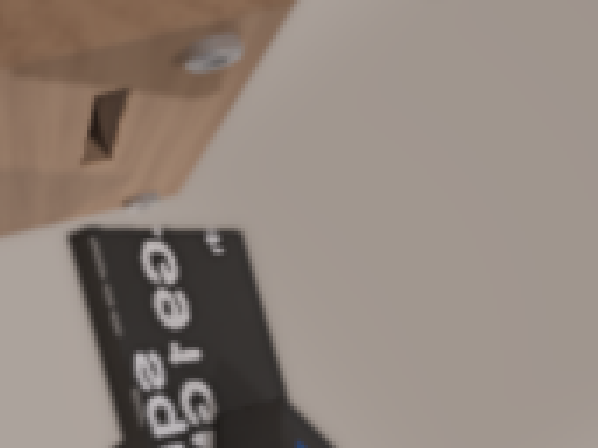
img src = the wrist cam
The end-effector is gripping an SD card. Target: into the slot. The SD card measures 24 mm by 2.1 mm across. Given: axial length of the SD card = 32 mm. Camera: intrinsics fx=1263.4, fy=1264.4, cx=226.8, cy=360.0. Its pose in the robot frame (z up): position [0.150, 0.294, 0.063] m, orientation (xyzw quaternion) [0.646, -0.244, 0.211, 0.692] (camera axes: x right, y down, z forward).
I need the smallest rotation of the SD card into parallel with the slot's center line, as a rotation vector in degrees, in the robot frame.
[2, 0, 1]
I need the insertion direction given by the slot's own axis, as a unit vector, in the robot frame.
[0.38, -0.09, -0.92]
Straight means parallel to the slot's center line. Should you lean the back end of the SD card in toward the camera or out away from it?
away
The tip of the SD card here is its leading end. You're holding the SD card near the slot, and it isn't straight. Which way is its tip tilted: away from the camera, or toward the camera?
away
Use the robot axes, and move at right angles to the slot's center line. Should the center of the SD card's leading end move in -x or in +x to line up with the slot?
-x
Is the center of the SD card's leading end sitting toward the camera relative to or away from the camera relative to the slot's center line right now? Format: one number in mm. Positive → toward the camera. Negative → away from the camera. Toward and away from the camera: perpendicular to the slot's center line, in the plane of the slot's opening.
2.3
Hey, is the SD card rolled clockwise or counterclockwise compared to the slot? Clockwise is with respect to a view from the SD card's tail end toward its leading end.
Counterclockwise
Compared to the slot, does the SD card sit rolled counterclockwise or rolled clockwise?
Counterclockwise
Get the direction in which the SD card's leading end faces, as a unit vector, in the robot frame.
[0.37, -0.13, -0.92]
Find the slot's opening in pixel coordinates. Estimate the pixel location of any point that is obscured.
[103, 131]
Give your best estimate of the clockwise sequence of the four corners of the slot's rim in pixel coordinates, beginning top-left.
[95, 95], [131, 87], [110, 159], [81, 166]
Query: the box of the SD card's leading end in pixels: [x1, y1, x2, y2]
[64, 223, 242, 235]
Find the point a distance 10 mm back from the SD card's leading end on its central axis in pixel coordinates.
[195, 348]
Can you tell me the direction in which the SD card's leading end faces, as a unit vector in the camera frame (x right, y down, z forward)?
[-0.27, -0.96, 0.06]
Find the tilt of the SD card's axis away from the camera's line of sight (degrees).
80
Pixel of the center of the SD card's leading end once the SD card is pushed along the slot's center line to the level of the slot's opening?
[132, 117]
